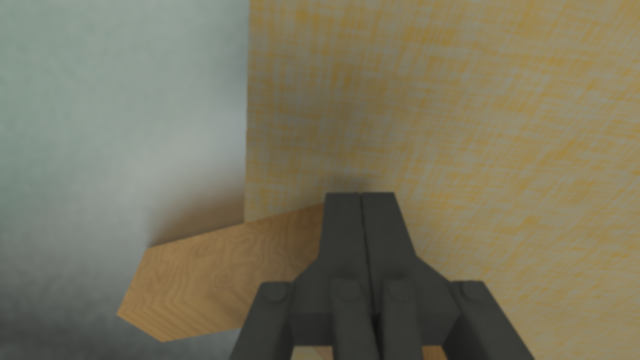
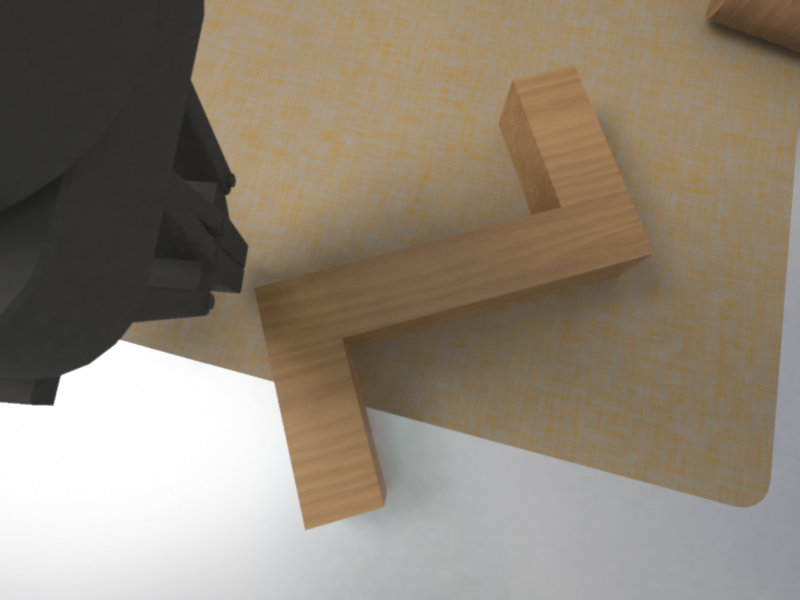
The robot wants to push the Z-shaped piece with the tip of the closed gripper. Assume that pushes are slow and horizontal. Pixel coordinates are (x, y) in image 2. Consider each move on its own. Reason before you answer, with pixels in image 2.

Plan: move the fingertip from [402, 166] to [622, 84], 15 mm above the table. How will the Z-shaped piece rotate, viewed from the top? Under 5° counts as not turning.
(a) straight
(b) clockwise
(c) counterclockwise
Center of mass: [451, 281]
Looking along the push, its line passes 52 mm left of the center of mass.
Pushing on the left turns it clockwise.
Answer: b

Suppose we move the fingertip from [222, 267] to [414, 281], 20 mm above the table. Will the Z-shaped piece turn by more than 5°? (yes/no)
Center of mass: [451, 281]
Looking along the push, its line passes 2 mm right of the center of mass.
The fingertip meets that side 70° from head-on, so it slides along it, and the force ends up right of the center of mass.
That turns it counterclockwise.
Answer: yes

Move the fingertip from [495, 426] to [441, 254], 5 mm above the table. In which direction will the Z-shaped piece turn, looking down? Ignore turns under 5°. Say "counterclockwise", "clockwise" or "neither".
Center of mass: [451, 281]
Looking along the push, its line passes 1 mm right of the center of mass.
That leaves almost no lever to turn it.
Answer: neither

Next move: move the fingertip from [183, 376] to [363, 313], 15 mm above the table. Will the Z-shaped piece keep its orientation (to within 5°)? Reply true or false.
Center of mass: [451, 281]
Looking along the push, its line passes 1 mm right of the center of mass.
That leaves almost no lever to turn it.
Answer: true

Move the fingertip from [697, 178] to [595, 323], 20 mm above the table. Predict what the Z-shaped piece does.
Center of mass: [451, 281]
Looking along the push, its line passes 51 mm left of the center of mass.
Pushing on the left turns it clockwise.
Answer: It slides, and turns clockwise by about 20° (seen from above).
